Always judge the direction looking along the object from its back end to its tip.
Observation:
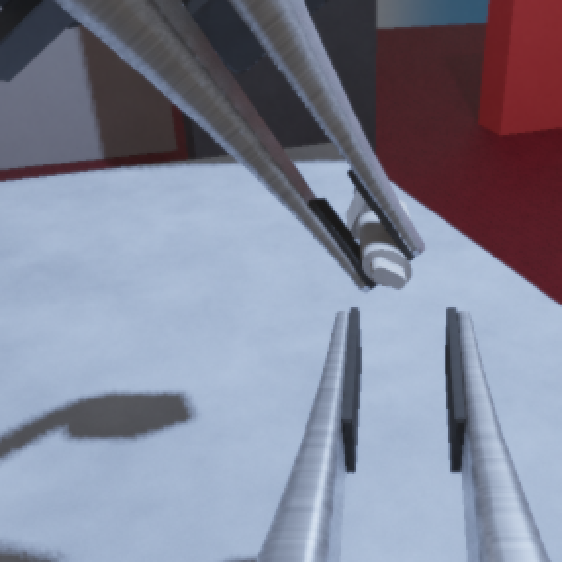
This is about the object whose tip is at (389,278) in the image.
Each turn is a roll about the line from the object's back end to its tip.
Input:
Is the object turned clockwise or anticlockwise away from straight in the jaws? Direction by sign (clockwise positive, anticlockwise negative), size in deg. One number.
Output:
+24.7
